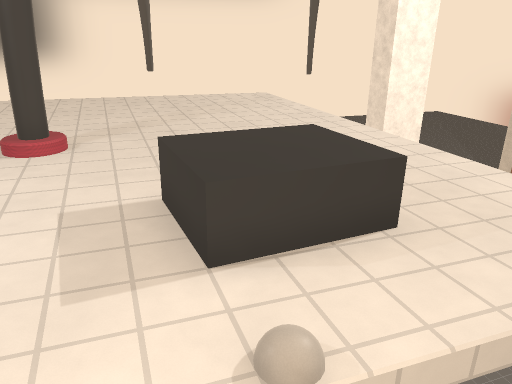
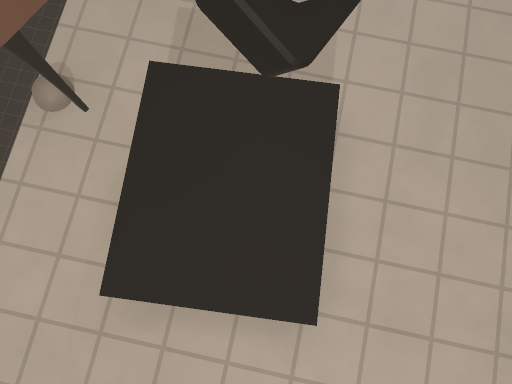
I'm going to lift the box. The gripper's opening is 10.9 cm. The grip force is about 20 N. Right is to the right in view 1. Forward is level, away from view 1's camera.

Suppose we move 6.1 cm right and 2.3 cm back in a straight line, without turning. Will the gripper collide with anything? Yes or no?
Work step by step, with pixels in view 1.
Path of the gripper's tip: [228, 72] to [319, 76]
Height above the table: 14.0 cm to 14.0 cm
Nothing is in the way.
Answer: No
